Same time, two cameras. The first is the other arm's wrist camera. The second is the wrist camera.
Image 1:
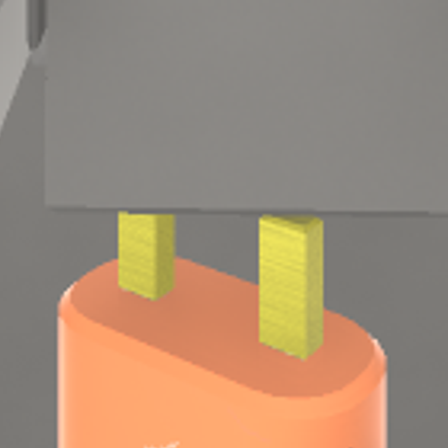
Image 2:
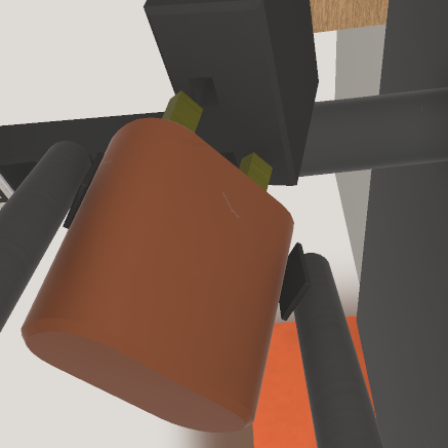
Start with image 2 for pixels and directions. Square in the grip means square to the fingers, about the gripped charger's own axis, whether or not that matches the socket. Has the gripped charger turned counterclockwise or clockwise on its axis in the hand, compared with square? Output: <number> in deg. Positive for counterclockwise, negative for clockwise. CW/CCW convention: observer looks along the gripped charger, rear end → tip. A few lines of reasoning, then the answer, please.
Across its tip, its midline runs from (176, 93) to (266, 169)
Square in the fingers, that would run from (166, 105) to (278, 160)
So it's rolled about 19° clockwise
=> -19
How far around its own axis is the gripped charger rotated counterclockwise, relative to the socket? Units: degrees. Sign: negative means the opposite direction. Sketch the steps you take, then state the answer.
Across its tip, its midline runs from (176, 93) to (266, 169)
Matched to the socket, that would run from (208, 83) to (236, 175)
So it's rolled about 35° counterclockwise
=> 35
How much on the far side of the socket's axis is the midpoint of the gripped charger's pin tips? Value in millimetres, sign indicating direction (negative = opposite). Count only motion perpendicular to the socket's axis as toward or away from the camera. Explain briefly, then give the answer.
Image 2: tip at (223, 133), socket at (216, 130)
Image 1: tip at (215, 192), socket at (215, 191)
Let g be the gap along the axis, d the offset away from image 2's camera, and s the offset to the right in image 2
s ≈ 1.8 mm
In image 2 it looks 0.1 mm out along the axis: 0.73 g + 0.68 d - 0.01 s = 0.1
In image 1 it looks 0.0 mm across the axis (right is positive): -0.9 d - 0.43 s = 0.0
Solving: g = 1.0 mm, d = -0.9 mm
=> -0.9
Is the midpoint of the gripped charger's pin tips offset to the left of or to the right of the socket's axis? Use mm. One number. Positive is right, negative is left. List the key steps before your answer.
Tip at (223, 133), socket at (216, 130)
Gap along the axis ≈ 1.0 mm
Pushed straight in, it lands at (224, 130)
Its miss has a component of 8.2 px right
Scale that way ≈ 4.44 px/mm
Offset = 8.2 / 4.44 = 1.8 mm
=> 1.8
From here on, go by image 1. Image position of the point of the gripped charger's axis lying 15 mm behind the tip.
(215, 313)
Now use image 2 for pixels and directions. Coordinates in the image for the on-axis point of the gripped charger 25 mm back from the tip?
(194, 221)
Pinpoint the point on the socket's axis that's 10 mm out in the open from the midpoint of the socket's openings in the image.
(205, 162)
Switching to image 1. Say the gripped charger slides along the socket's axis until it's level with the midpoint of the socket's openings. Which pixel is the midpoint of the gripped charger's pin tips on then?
(215, 185)
